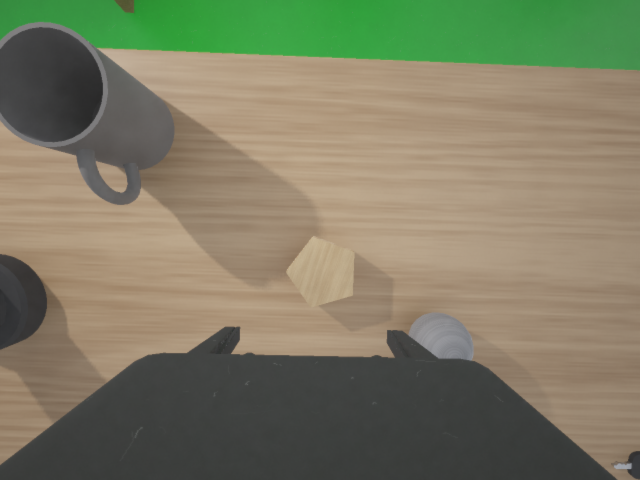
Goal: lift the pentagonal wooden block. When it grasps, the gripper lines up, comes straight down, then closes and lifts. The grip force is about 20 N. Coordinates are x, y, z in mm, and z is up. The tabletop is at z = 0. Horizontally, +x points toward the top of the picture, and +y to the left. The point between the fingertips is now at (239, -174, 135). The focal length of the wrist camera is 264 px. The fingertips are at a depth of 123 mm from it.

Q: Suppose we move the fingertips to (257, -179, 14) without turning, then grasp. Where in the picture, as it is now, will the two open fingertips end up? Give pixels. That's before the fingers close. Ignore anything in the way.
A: (284, 257) and (357, 259)

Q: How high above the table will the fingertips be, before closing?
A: 14 mm

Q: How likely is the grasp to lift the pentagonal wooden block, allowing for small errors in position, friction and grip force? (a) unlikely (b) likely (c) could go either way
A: b

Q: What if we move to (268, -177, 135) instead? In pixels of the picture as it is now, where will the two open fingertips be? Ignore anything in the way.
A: (246, 270) and (395, 273)

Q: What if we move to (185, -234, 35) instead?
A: (345, 343) and (424, 345)

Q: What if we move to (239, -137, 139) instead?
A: (153, 337) and (305, 340)

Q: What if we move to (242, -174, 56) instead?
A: (270, 285) and (359, 287)

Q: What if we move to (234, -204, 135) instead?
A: (305, 343) and (450, 346)

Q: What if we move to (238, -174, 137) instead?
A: (240, 336) and (388, 340)

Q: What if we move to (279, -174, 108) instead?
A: (252, 242) and (374, 246)

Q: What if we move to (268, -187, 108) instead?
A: (275, 262) and (397, 265)
